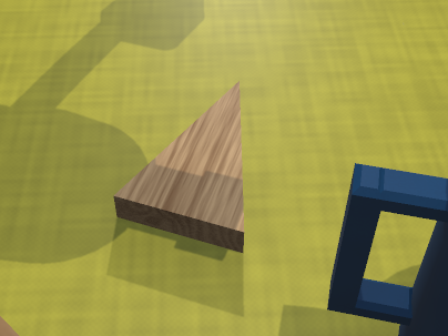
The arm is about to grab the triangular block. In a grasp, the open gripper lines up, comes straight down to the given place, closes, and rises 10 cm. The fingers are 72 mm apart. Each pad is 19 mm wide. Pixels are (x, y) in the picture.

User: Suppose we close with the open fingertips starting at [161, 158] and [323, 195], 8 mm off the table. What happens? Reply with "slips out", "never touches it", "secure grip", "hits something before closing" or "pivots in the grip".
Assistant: hits something before closing
